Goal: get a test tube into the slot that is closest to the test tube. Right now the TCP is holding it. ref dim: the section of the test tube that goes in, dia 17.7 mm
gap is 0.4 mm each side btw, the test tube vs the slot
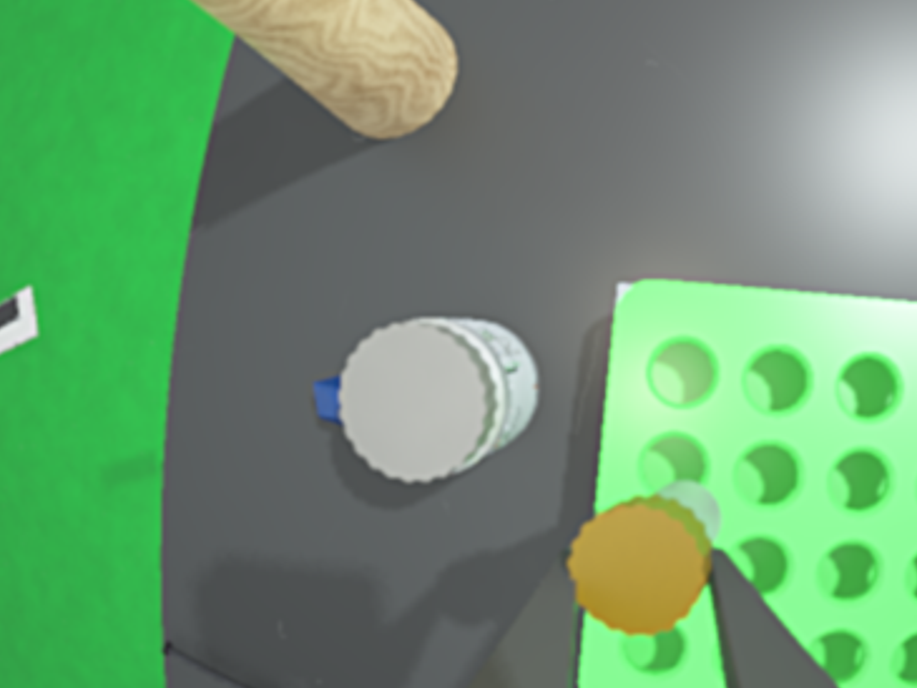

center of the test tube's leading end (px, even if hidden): (684,517)
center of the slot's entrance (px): (673,467)
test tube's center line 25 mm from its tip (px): (665,539)
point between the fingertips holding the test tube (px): (642,559)
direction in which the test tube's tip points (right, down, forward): [0.25, 0.11, 0.96]
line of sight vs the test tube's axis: 12.9 degrees
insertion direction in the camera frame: [0.09, 0.12, 0.99]
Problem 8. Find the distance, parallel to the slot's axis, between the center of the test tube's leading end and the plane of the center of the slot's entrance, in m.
Hard to tell from nearly end-on: probably 0.0410 to 0.0630 m. A look from the side would help.
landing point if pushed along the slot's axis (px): (682,493)
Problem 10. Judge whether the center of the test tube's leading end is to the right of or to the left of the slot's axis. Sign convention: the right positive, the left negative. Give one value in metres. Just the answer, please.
0.0027
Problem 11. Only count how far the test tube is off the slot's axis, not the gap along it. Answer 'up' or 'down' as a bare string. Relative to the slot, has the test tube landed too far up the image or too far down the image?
down
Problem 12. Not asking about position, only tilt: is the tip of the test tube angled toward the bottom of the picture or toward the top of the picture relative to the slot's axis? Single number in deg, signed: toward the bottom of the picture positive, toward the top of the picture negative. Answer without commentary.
-0.6
